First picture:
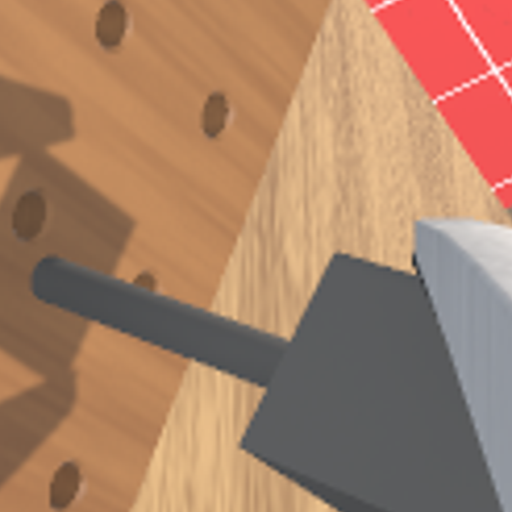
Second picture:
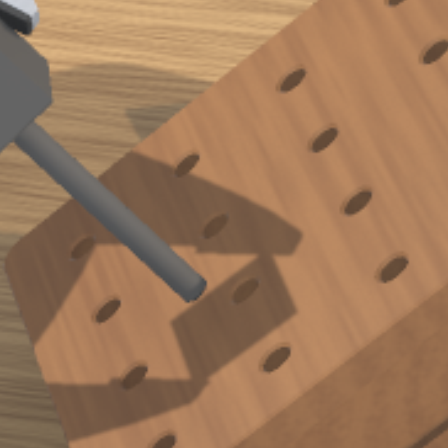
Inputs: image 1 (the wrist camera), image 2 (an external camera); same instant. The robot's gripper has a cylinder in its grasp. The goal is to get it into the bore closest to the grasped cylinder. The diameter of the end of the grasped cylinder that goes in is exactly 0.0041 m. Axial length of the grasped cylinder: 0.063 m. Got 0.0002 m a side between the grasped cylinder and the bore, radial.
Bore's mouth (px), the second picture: [243, 289]
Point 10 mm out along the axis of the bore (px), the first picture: [116, 237]
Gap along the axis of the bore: 4.1 mm
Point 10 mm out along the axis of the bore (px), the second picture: [201, 243]
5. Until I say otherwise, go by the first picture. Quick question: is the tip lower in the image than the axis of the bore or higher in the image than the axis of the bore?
Lower
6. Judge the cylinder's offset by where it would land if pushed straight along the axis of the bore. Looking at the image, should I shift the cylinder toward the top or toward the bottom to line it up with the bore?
Shift it toward the top of the image.
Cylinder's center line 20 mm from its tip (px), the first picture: [192, 332]
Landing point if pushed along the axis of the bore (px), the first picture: [12, 268]
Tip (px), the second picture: [198, 293]
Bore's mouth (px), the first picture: [33, 216]
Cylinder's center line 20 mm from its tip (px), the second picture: [99, 201]
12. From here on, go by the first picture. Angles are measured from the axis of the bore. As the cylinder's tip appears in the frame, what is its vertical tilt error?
Tip tilted up
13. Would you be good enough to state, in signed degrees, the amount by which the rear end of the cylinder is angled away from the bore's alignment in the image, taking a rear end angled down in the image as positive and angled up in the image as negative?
+3°
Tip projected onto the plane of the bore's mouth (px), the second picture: [215, 311]
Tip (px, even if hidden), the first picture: [46, 277]
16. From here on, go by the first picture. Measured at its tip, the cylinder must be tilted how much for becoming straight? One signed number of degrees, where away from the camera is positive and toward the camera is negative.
-11°
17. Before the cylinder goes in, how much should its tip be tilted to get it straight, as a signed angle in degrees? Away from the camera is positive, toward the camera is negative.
-11°
